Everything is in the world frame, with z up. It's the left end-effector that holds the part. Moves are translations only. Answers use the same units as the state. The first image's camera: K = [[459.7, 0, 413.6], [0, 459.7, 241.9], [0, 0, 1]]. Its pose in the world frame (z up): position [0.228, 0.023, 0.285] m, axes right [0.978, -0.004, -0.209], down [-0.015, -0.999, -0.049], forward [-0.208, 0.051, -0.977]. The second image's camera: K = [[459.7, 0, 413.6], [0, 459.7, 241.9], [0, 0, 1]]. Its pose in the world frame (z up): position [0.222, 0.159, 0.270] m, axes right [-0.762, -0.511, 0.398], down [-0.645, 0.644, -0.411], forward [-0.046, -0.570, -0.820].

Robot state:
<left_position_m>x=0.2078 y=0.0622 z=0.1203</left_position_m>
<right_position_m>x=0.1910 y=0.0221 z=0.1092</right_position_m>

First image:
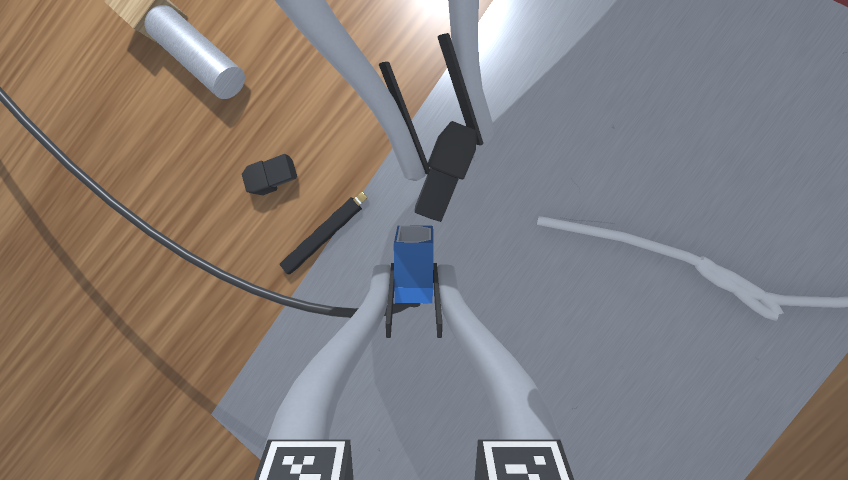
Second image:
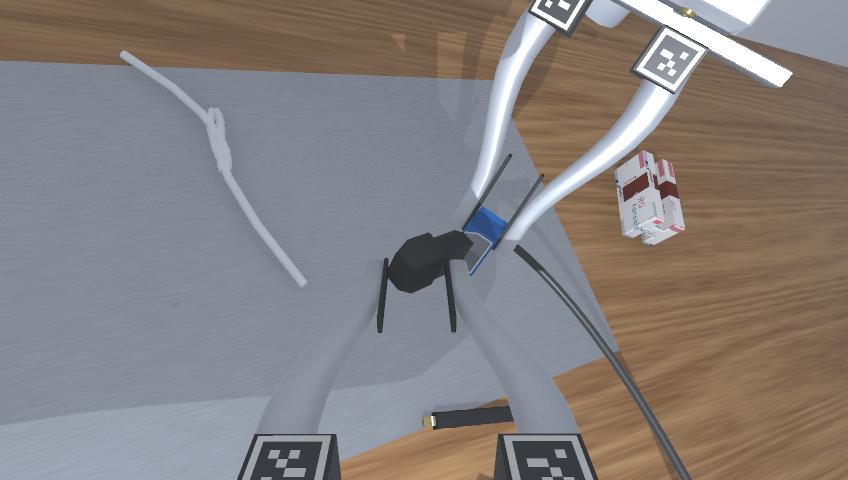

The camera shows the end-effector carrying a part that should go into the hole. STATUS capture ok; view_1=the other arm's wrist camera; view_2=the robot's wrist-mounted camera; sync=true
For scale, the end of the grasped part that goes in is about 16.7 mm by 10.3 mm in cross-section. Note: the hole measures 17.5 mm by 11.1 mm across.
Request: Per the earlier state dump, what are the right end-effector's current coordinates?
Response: x=0.1910 y=0.0221 z=0.1092

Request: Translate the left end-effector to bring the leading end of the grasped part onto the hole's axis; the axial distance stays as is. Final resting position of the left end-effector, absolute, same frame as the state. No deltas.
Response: x=0.2027 y=0.0632 z=0.1192
